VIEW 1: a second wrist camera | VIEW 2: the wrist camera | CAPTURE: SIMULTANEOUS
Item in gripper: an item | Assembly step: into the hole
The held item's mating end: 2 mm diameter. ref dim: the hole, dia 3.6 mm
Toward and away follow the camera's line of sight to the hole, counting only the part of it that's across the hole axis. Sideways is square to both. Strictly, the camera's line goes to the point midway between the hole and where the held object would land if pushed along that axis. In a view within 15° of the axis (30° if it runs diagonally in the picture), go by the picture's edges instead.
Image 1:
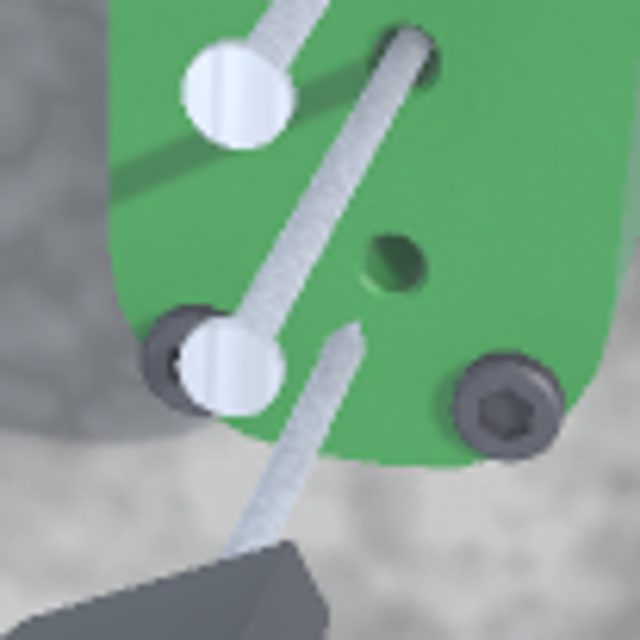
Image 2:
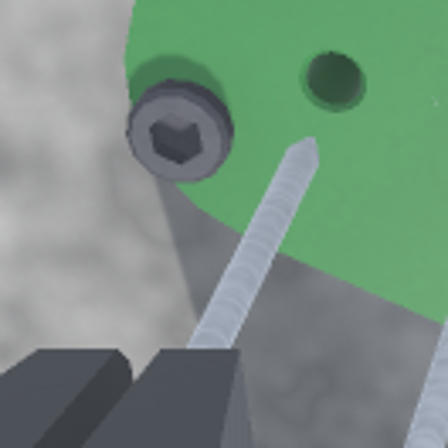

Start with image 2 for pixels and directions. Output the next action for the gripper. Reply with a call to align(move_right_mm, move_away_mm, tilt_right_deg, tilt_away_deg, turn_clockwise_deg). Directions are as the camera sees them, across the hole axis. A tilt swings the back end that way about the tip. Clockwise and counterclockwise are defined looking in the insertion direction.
align(-0.4, 0.3, 0, 0, 0)
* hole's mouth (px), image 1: (392, 266)
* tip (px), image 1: (356, 323)
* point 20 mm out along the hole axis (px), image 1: (320, 414)
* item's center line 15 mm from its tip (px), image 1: (299, 443)
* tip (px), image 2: (312, 138)
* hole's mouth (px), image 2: (333, 80)
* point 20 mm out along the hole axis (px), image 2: (267, 213)
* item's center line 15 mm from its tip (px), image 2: (259, 245)
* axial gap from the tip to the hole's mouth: 9 mm
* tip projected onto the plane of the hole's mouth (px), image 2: (340, 80)
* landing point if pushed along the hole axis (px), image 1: (388, 259)
